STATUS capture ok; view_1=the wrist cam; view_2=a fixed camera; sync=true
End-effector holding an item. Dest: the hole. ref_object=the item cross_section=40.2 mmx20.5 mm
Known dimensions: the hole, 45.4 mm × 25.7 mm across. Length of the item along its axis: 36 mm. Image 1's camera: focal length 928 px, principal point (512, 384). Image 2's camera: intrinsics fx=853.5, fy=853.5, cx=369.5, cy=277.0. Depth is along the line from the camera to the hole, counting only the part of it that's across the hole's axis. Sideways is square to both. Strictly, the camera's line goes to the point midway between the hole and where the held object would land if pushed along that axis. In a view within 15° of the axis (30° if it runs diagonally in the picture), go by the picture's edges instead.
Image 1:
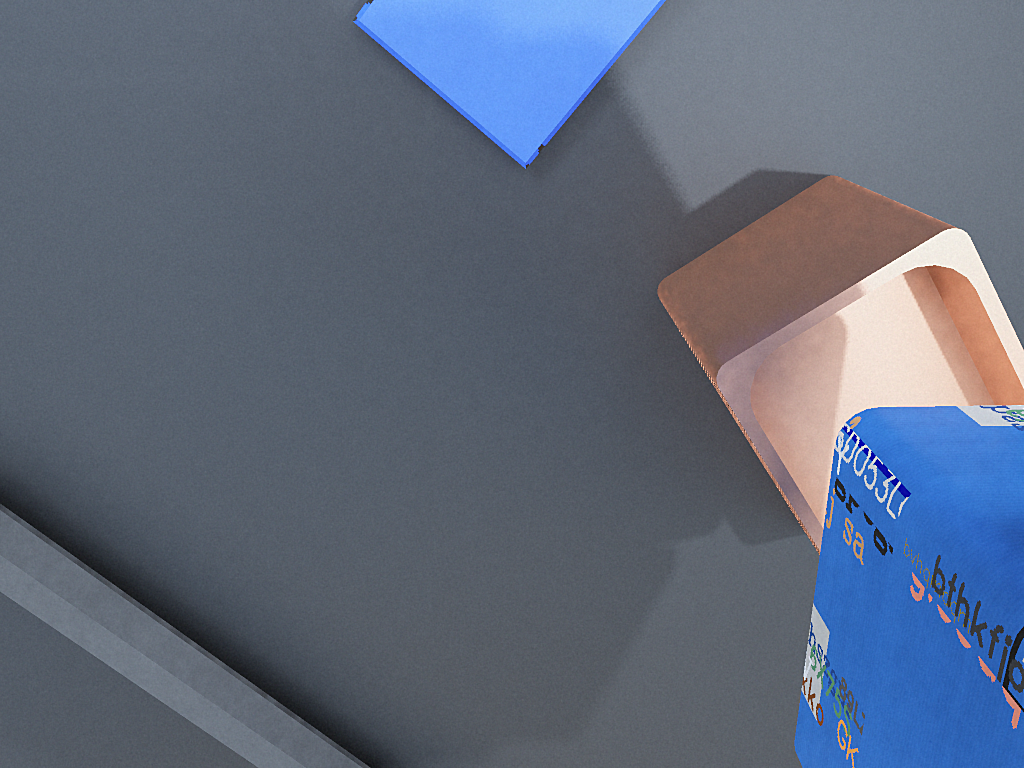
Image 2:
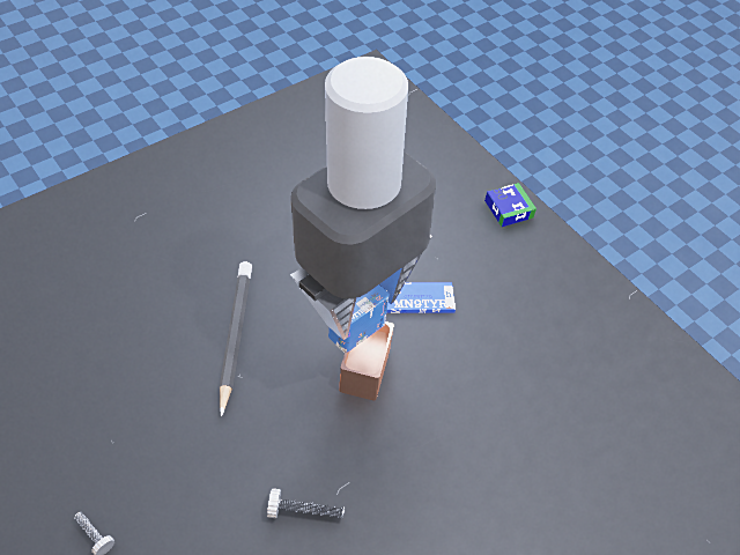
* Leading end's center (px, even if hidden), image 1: (916, 597)
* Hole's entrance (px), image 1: (928, 473)
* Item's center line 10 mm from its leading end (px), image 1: (967, 663)
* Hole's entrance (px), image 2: (367, 345)
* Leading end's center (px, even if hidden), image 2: (356, 329)
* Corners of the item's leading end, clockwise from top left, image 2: (327, 336), (367, 307), (385, 323), (345, 353)
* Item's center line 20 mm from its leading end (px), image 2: (358, 313)
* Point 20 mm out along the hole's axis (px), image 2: (369, 330)
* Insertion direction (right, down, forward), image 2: [-0.07, 0.60, 0.80]
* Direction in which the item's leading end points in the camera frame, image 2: [-0.07, 0.61, 0.79]
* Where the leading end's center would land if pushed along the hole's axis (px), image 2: (355, 342)
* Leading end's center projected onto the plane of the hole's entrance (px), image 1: (851, 512)
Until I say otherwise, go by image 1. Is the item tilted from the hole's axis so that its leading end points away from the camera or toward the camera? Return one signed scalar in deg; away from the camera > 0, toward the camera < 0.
1
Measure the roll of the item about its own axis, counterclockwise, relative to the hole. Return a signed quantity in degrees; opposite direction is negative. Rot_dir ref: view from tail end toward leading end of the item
-33
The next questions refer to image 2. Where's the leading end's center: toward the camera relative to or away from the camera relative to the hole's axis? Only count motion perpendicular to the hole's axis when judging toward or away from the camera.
Away
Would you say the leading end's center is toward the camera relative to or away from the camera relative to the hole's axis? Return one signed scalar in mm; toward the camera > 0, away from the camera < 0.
-1.8
